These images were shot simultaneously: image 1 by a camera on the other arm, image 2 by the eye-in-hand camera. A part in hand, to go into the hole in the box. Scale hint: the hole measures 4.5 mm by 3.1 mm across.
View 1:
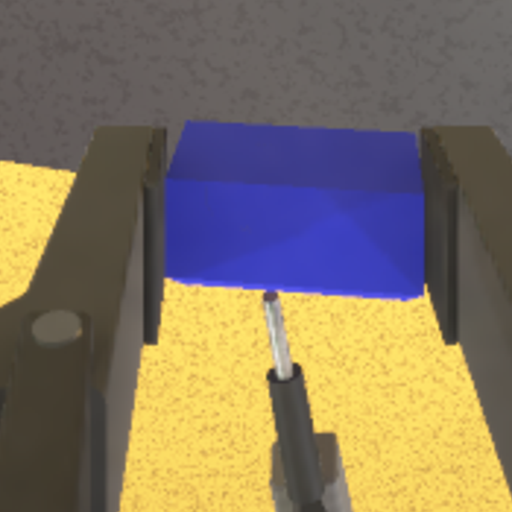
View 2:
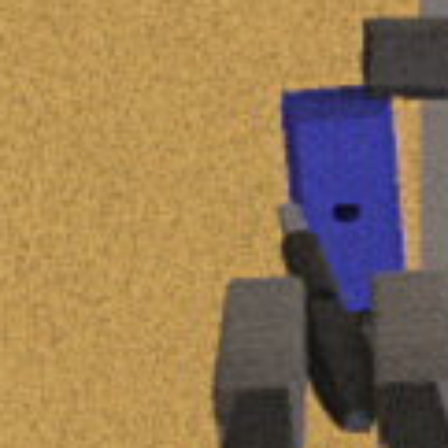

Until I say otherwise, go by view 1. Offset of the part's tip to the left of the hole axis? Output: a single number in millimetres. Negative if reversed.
4
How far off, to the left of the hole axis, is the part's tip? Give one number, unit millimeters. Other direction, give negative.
4
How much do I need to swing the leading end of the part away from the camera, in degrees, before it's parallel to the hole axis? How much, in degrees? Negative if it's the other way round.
-9
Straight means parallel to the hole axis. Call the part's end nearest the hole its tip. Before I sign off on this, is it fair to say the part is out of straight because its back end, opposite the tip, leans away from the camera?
No
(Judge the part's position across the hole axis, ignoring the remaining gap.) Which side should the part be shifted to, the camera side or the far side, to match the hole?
The camera side, 9 mm.
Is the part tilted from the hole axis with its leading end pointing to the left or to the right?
left
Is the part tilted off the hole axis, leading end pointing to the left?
yes
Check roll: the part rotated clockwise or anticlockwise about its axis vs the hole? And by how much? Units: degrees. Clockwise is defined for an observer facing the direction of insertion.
Can't tell exactly from this view: somewhere between 38° clockwise and 2° clockwise. I'd look again from closer, or from another side.
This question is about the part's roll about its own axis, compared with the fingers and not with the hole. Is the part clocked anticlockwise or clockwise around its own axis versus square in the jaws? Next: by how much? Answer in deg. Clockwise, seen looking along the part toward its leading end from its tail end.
Unclear from this view: somewhere between 32° clockwise and 3° anticlockwise. I'd look again from closer, or from another side.
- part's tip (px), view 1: (270, 296)
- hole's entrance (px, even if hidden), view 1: (295, 263)
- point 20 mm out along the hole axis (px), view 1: (295, 400)
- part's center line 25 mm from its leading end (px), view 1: (302, 472)
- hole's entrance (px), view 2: (346, 212)
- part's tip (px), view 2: (288, 210)
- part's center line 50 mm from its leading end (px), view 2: (357, 415)
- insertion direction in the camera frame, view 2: [-0.09, -0.29, 0.95]
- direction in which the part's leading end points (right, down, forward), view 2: [-0.24, -0.47, 0.85]
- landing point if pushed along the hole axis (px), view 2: (289, 191)
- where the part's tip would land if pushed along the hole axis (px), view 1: (270, 228)
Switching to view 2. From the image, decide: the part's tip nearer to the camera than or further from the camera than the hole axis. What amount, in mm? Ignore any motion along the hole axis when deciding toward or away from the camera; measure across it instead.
nearer, 4 mm
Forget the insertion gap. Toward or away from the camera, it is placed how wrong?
Too much toward the camera
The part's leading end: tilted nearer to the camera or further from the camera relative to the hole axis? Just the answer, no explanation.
nearer
